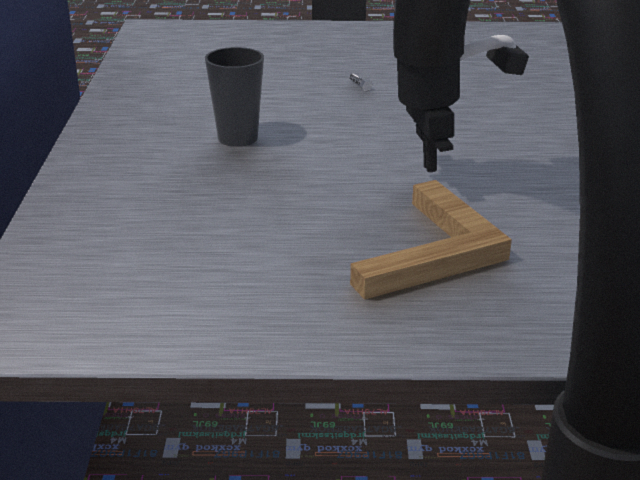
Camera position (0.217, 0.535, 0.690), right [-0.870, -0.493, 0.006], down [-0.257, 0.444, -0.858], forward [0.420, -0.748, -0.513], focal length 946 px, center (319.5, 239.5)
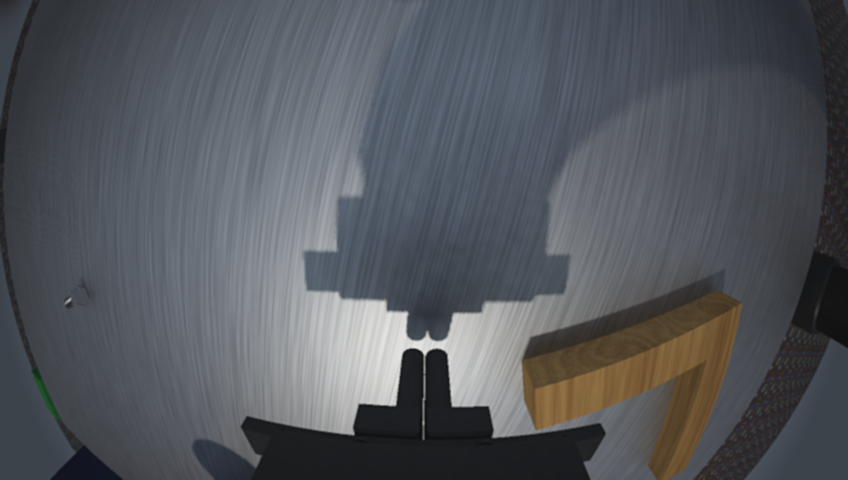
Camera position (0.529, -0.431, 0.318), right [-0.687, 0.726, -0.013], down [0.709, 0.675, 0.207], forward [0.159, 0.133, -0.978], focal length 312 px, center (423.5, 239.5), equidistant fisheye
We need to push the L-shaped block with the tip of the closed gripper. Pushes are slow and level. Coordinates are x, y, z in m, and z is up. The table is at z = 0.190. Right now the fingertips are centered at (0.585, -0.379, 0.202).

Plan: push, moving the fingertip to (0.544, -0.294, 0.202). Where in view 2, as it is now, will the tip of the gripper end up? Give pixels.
(596, 390)

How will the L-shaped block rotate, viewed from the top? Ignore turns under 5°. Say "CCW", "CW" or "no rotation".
no rotation
